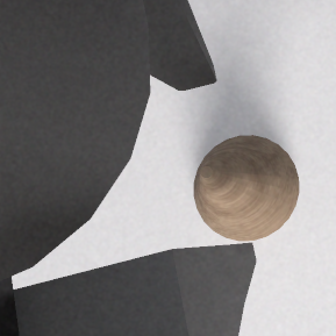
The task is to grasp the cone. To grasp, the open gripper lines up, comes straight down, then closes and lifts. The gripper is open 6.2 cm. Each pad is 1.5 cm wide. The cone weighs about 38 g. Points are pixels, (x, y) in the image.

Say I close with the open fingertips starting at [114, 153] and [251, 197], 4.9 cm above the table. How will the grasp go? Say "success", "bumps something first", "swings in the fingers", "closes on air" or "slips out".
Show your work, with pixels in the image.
Way in: clear.
The fingers overlap it by 2.3 cm from their tips.
Width at the pads: 1.9 cm
Once gripped, the pads press on it about 20° from head-on.
Weight: about 38 g
Center of mass: [238, 184], 0.2 cm horizontally from the middle of where it's gripped
The pads can hold that.
Answer: success
